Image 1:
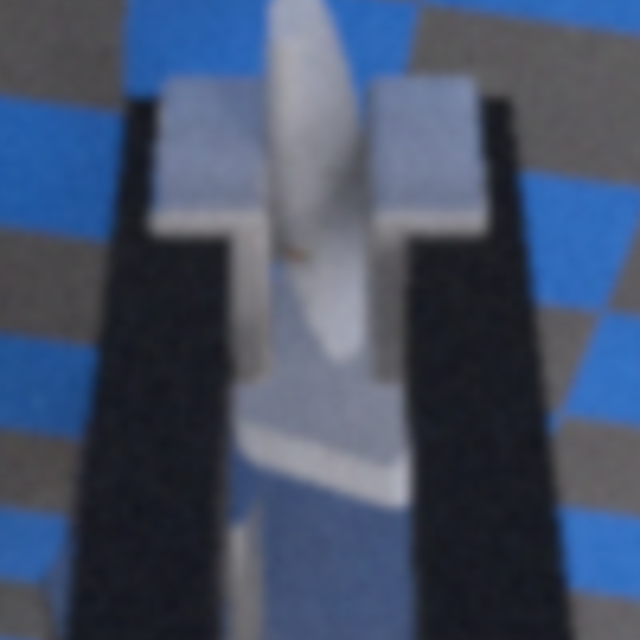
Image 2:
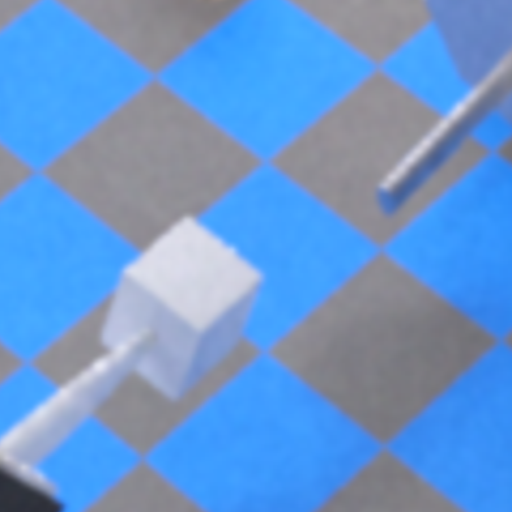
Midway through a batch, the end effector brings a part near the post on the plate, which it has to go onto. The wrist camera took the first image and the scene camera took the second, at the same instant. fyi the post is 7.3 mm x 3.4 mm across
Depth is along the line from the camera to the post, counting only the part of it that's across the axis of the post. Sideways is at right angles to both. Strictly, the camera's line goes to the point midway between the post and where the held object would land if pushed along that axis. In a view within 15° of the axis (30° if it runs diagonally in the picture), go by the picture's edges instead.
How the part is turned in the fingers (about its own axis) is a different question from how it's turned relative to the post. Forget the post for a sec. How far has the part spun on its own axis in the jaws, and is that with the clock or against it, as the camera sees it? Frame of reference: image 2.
19 degrees with the clock
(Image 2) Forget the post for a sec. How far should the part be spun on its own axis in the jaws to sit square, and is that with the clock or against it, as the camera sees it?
19 degrees against the clock
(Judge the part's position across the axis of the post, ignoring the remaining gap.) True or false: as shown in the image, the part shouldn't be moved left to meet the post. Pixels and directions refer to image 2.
True
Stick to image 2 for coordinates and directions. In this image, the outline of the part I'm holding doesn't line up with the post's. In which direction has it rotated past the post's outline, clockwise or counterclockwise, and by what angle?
Clockwise, 13°.
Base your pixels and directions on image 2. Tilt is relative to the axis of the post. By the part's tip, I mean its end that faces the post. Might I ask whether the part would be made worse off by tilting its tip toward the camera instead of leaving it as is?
No
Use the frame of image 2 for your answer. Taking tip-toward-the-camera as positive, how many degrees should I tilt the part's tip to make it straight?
11 degrees
